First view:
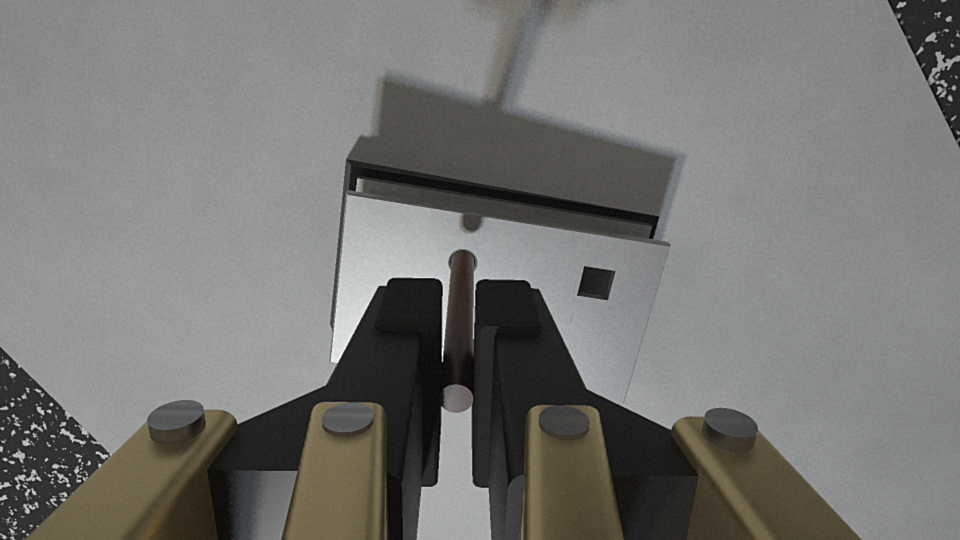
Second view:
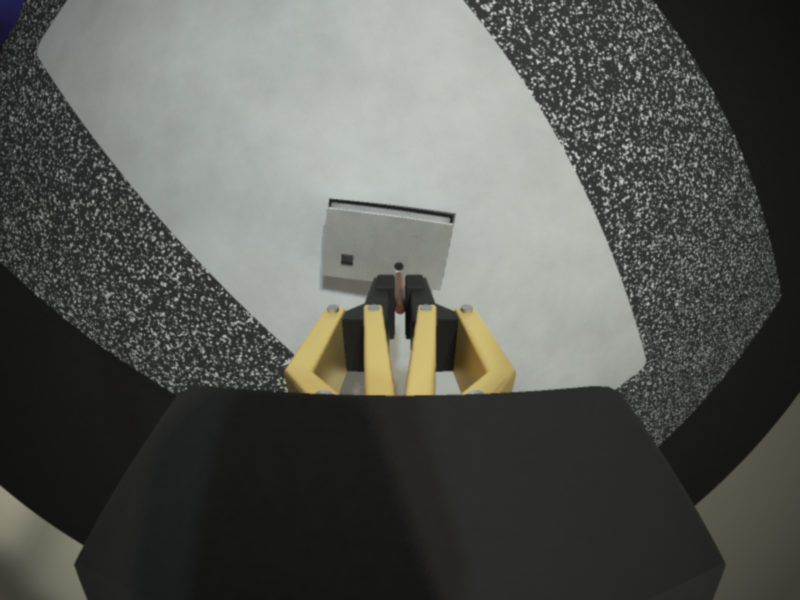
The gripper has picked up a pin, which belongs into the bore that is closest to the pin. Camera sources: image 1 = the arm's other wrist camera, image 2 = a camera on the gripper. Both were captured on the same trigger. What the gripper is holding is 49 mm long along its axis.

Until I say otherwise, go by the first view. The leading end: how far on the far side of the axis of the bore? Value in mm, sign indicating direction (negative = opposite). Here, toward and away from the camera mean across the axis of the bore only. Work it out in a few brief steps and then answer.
The first view: leading end at (462, 260), bore at (462, 262)
The second view: leading end at (398, 276), bore at (398, 267)
Let g be the gap along the axis, d the offset away from the first view's camera, and s the offset to the right in the first view
s ≈ 0.0 mm
In the first view it looks -0.5 mm out along the axis: 0.34 g + 0.94 d = -0.5
In the second view it looks 5.1 mm out along the axis: 0.35 g - 0.94 d + 0.02 s = 5.1
Solving: g = 6.7 mm, d = -2.9 mm
Final answer: -2.9
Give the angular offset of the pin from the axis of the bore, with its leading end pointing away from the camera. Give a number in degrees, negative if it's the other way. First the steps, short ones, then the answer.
If it were straight, the pin would be seen about 20° from end-on
It's seen about 23° from end-on
Its rear end leans 23 - 20 = 3° farther from the camera, so its leading end points closer to the camera
Final answer: -3
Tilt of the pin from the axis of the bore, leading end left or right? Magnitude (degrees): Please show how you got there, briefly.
Leading end at (462, 260)
30 mm back along its center line: (459, 331)
If it were straight, that would be at (462, 320)
The difference has a component of 3.0 px left
At about 5.96 px/mm, that's 3.0 / 5.96 = 0.5 mm
Its rear end leans asin(0.5 / 30) = 1° that way, so its leading end points right
Final answer: right, 1°
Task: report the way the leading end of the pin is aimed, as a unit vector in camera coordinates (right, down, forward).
[0.00, -0.41, 0.91]
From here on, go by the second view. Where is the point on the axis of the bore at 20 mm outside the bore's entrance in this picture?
(398, 280)
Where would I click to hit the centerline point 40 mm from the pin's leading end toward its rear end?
(399, 302)
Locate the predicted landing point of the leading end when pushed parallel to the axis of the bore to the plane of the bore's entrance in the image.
(398, 271)
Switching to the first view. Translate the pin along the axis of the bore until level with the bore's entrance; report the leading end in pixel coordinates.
(462, 250)
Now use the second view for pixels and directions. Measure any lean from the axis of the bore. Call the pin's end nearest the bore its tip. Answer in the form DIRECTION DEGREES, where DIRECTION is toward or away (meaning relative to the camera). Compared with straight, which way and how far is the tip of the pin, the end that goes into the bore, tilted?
away 4
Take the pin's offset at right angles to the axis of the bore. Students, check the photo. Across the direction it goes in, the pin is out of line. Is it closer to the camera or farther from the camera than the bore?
Farther
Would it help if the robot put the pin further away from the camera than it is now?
No
